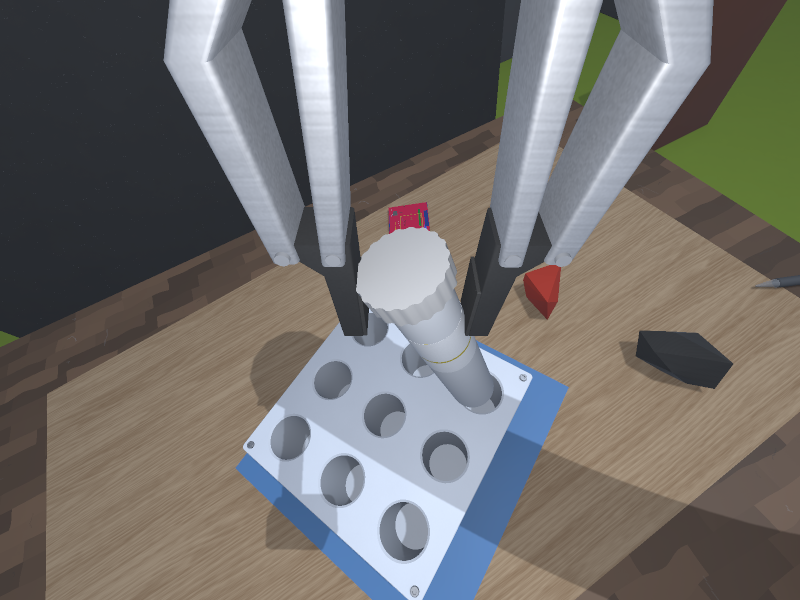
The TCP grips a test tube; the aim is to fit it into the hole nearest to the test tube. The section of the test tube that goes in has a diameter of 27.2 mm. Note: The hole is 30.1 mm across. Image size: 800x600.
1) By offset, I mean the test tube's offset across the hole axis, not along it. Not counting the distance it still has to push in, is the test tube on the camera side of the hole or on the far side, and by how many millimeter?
On the camera side, 5.5 mm.
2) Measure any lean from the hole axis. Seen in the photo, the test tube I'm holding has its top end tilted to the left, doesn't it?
Yes
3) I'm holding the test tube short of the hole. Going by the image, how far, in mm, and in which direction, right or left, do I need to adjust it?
5.4 mm, right
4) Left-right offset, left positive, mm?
5.4 mm
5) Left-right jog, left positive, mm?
-5.4 mm
